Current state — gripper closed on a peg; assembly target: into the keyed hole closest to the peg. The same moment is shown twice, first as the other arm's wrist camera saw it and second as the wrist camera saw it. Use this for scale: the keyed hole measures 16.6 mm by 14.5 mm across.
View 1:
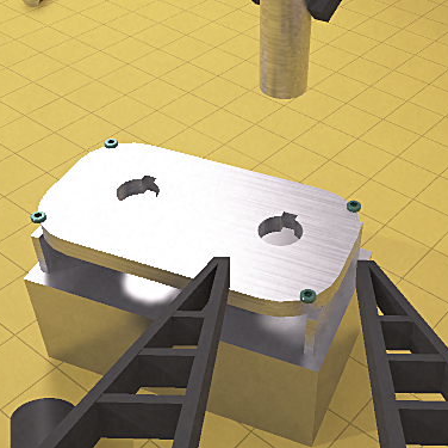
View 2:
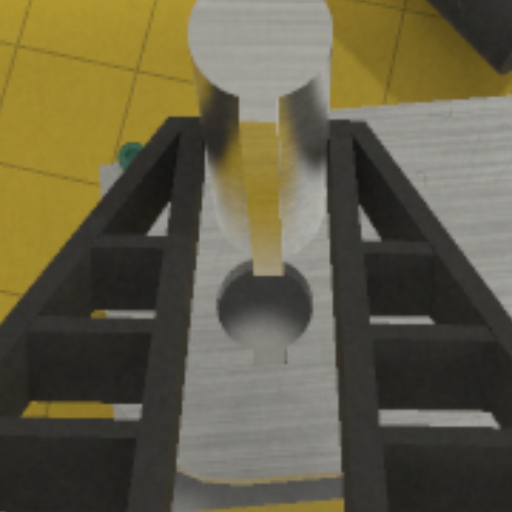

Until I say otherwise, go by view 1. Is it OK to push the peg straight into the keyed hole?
No. Roll the peg 6° anticlockwise, as seen from its back end. Then guide it straight in.
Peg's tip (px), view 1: (283, 85)
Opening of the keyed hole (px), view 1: (280, 230)
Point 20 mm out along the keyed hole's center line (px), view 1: (281, 180)
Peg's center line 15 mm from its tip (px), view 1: (285, 33)
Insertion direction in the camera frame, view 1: [-0.03, 0.71, 0.71]
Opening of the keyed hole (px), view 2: (264, 304)
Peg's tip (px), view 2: (269, 205)
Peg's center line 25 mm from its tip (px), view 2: (265, 132)
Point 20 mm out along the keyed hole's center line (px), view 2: (265, 271)
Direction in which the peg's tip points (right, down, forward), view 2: [0.02, 0.33, 0.94]
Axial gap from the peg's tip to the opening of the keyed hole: 51 mm
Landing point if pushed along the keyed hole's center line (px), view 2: (266, 303)
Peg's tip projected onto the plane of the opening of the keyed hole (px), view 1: (279, 230)
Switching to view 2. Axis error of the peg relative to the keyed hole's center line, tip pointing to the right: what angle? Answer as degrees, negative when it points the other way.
1
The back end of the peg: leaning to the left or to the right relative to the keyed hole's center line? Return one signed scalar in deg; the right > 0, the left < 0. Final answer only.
-1
